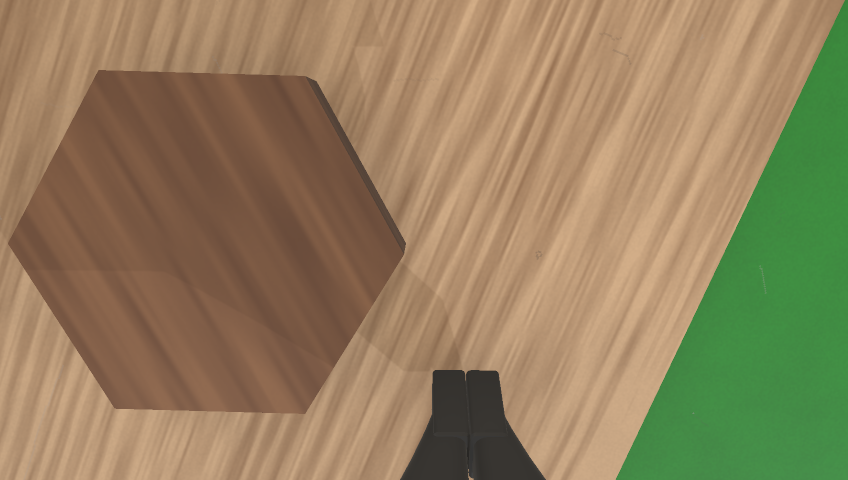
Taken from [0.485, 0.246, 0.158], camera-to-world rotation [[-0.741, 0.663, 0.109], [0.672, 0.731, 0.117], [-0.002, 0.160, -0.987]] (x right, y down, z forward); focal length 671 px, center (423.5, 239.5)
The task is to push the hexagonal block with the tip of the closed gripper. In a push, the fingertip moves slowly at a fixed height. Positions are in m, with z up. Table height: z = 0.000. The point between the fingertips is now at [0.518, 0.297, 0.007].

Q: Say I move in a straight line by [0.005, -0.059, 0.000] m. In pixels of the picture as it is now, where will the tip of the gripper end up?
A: [275, 222]

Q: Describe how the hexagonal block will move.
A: It slides, and turns counterclockwise by about 20° (seen from above).
